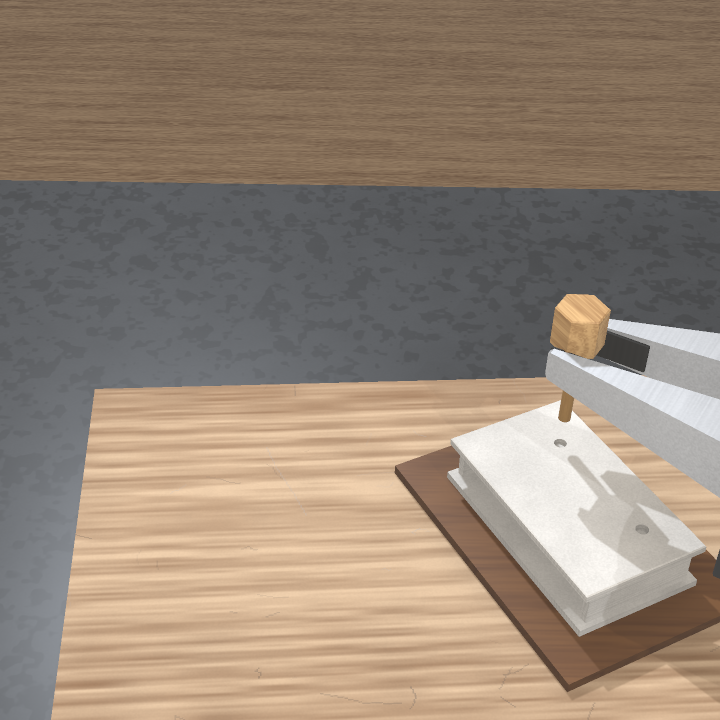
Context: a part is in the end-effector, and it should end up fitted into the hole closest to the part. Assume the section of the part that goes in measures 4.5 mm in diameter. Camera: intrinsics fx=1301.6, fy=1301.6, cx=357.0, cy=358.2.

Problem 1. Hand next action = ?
It's lined up and straight, so slide it straight in.

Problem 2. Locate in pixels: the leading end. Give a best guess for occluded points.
(564, 418)

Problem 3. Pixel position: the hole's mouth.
(560, 443)

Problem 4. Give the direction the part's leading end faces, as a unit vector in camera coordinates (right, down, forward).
[-0.03, 0.78, 0.63]

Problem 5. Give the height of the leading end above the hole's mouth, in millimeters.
12.2

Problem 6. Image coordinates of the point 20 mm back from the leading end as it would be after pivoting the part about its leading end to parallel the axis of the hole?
(571, 375)
